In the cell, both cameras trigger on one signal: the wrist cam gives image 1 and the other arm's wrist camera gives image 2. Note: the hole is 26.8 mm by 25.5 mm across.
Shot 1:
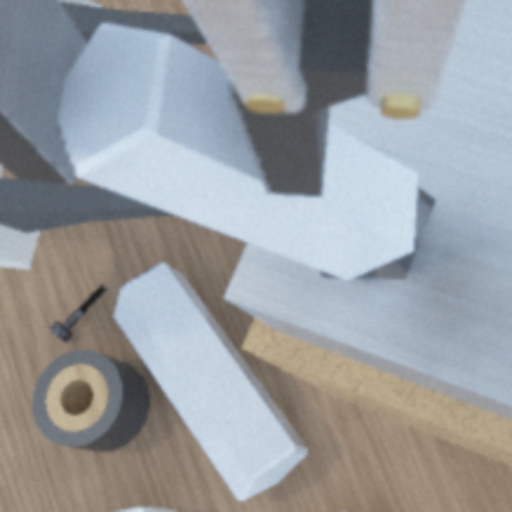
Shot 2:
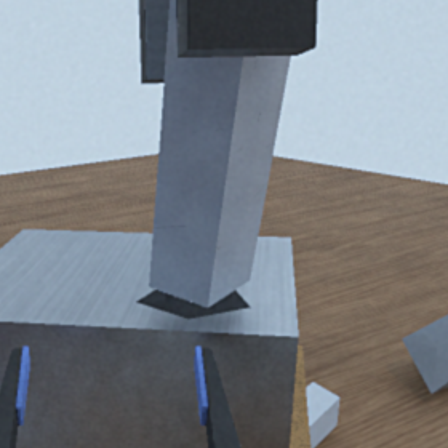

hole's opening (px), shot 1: [367, 220]
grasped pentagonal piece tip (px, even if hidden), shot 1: [372, 218]
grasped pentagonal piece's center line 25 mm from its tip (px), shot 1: [294, 181]
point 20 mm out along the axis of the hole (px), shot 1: [344, 191]
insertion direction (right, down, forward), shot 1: [0.17, 0.34, 0.92]
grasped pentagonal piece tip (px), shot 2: [195, 276]
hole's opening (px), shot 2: [194, 298]
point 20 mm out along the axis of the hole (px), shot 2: [196, 215]
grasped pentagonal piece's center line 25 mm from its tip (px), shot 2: [207, 185]
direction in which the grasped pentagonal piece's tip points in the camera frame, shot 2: [-0.03, 0.72, 0.69]
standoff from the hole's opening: 4.8 mm
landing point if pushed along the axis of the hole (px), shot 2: [195, 295]
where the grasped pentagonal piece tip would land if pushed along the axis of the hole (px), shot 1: [377, 224]

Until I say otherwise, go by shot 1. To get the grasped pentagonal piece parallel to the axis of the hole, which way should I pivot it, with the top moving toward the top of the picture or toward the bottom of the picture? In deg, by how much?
2° down

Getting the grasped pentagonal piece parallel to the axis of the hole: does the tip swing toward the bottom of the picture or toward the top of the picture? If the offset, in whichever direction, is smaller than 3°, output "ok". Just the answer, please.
ok

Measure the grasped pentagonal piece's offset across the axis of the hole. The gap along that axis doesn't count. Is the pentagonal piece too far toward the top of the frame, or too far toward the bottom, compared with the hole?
Too far toward the bottom

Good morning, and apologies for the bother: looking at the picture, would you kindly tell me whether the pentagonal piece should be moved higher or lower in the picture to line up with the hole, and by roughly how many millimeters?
Higher, by 0.9 mm

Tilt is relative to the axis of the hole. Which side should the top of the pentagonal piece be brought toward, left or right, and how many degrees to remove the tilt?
Right, 21°

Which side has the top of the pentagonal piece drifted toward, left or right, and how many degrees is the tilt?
Left, 21°

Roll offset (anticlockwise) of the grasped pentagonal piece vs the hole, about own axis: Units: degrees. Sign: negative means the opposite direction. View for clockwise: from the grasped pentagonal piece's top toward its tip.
18

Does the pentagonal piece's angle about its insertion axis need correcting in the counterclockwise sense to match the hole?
No.
